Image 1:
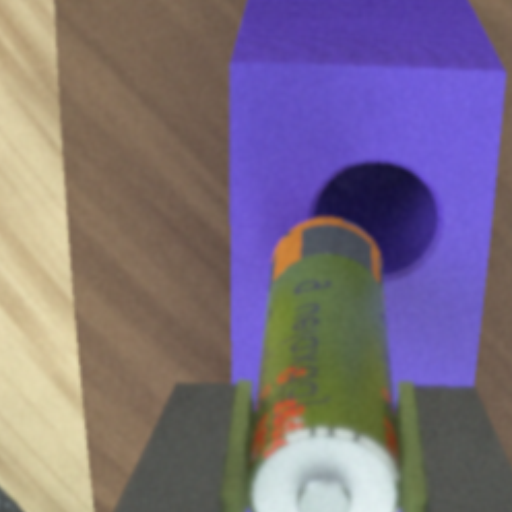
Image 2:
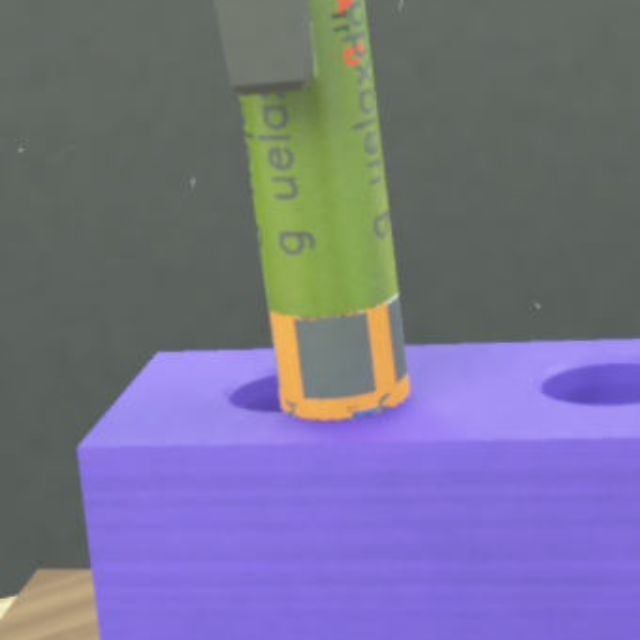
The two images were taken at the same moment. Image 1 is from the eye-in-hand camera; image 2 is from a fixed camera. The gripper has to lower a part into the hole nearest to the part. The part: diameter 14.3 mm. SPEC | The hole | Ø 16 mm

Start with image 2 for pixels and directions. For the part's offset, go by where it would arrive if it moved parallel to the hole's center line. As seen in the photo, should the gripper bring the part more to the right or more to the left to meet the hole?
It should bring it more to the left.
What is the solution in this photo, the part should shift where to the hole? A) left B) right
A
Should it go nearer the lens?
No
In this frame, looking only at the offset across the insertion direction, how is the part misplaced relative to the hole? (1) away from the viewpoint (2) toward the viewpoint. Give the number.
2
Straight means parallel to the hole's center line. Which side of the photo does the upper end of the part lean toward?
The left.
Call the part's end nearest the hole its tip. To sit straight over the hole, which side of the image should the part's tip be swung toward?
Left
